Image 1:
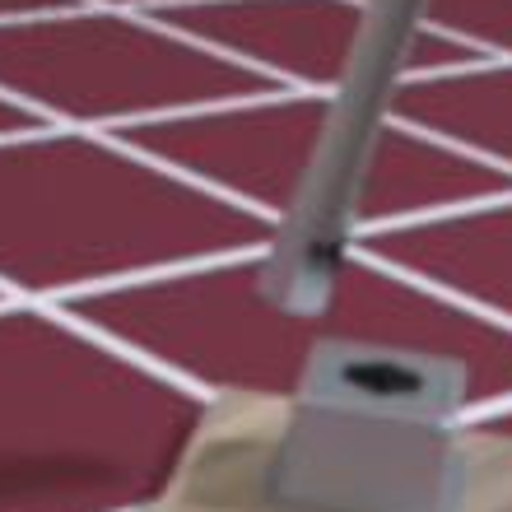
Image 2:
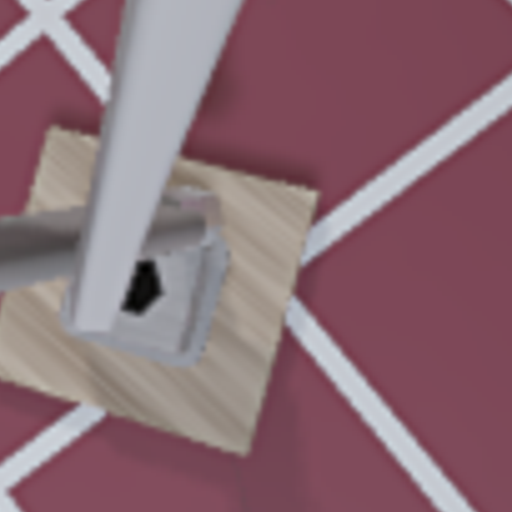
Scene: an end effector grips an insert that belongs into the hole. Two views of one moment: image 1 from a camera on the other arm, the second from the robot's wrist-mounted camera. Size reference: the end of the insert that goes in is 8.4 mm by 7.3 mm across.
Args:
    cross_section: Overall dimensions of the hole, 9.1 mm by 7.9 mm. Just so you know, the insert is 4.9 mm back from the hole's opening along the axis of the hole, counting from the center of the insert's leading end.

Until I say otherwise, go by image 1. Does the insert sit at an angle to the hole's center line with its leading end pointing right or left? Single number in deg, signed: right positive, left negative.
-11
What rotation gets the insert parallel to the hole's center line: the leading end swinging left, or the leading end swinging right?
Right
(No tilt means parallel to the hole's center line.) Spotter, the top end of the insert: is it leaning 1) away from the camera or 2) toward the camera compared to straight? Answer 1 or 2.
2
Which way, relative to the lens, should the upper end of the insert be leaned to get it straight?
Away from the lens
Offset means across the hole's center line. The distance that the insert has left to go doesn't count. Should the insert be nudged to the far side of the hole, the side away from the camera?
No
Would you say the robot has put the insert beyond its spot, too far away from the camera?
Yes
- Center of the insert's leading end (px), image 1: [291, 291]
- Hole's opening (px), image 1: [382, 377]
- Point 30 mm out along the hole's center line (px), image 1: [427, 92]
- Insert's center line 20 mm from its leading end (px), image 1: [349, 134]
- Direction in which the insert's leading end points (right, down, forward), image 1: [-0.28, 0.68, 0.67]
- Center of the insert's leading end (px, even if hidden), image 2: [198, 216]
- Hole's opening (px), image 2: [131, 283]
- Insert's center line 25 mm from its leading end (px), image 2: [117, 231]
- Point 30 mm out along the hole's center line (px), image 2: [91, 277]
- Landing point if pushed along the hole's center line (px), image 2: [202, 218]
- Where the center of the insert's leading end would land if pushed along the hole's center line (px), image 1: [285, 335]
